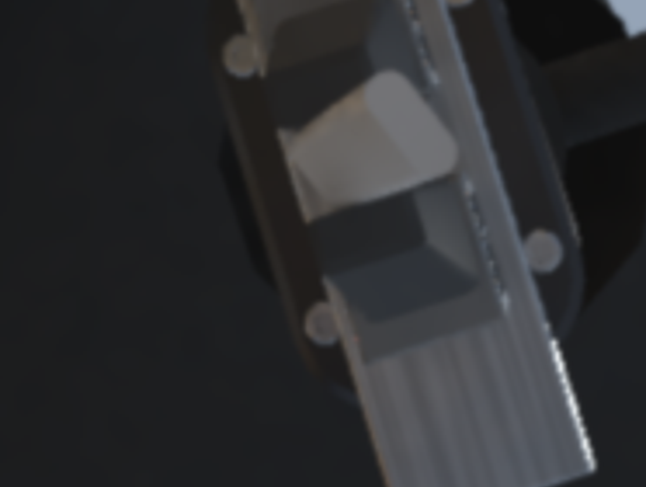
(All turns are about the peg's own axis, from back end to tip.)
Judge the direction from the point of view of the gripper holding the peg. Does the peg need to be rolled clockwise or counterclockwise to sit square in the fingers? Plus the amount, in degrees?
Counterclockwise, 21°
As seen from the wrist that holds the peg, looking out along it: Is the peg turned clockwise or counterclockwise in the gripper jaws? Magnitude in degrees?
Clockwise, 21°
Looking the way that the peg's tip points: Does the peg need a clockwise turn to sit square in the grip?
No
